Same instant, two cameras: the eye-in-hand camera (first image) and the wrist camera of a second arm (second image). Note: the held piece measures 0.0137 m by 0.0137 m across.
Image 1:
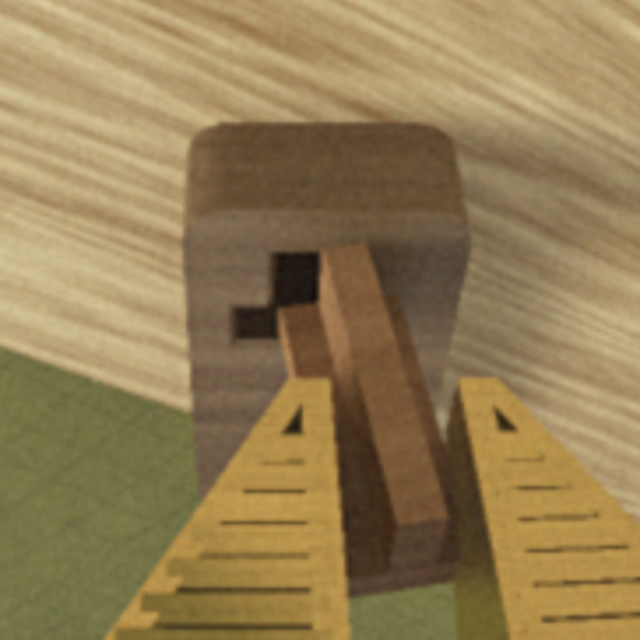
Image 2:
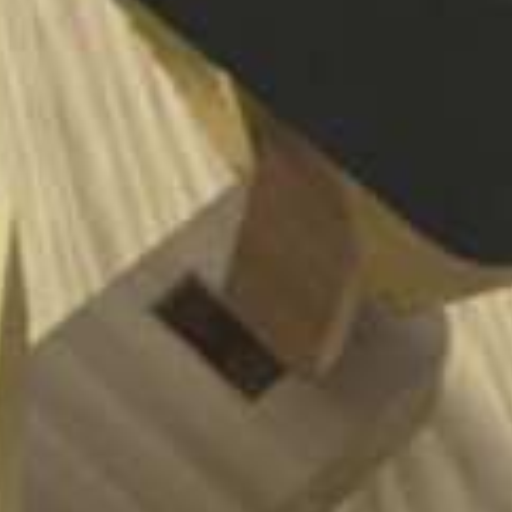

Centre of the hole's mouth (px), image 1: [303, 302]
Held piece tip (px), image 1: [340, 287]
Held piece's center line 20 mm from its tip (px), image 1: [380, 431]
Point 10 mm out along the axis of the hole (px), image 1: [306, 371]
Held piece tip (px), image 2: [306, 305]
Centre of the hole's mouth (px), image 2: [254, 310]
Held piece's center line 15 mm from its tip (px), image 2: [329, 242]
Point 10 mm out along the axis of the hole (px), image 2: [255, 261]
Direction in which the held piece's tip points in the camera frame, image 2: [-0.15, 0.52, 0.84]
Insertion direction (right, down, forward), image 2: [-0.03, 0.61, 0.79]
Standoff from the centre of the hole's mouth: 1 mm
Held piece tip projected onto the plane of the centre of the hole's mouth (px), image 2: [306, 310]
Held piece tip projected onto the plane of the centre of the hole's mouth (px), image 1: [340, 279]

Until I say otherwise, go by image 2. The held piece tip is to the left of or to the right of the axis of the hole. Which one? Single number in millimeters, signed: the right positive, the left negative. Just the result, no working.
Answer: 6

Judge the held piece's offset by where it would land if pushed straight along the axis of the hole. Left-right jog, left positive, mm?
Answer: 6 mm

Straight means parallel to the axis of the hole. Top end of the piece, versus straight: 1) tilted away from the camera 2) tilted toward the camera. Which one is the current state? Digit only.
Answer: 2

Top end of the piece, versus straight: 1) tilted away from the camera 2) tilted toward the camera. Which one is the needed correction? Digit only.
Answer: 1

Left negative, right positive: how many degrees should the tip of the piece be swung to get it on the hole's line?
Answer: 7.2°

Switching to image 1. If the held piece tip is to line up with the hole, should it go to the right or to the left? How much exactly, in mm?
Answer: Left, 4 mm

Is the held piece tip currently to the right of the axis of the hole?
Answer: Yes
